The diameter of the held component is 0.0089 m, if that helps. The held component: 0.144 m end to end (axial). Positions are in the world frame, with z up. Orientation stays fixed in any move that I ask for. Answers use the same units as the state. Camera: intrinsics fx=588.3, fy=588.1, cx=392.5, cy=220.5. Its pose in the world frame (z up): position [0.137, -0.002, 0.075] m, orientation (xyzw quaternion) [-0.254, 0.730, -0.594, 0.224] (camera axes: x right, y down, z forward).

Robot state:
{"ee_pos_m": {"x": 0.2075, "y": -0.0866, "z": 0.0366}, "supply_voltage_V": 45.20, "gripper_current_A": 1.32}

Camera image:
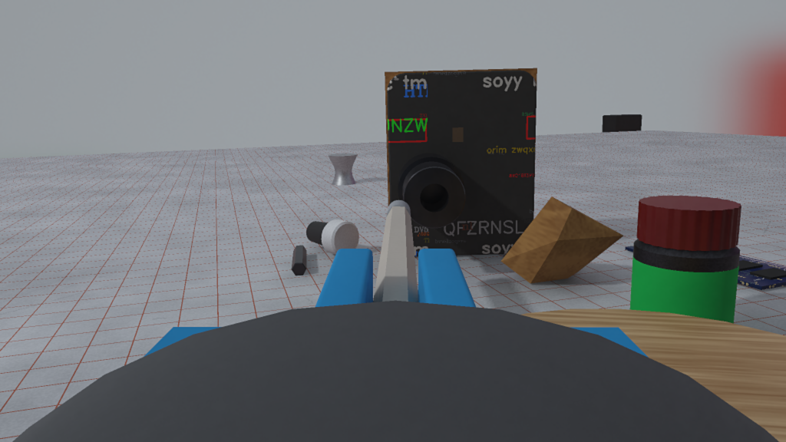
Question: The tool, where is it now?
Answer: {"x": 0.2075, "y": -0.0866, "z": 0.0366}
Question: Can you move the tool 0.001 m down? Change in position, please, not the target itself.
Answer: {"x": 0.0000, "y": 0.0000, "z": -0.0010}
